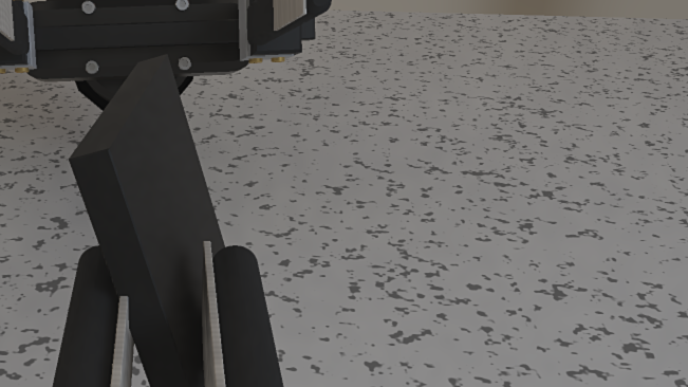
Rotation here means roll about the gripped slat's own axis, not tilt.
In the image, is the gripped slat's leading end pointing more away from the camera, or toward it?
Away

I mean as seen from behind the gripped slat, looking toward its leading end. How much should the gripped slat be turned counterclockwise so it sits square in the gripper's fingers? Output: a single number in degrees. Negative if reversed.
-17

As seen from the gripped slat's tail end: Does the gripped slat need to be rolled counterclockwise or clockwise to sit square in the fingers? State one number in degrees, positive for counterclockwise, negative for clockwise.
-17

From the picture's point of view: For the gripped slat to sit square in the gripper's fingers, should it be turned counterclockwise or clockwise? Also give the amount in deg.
17° clockwise
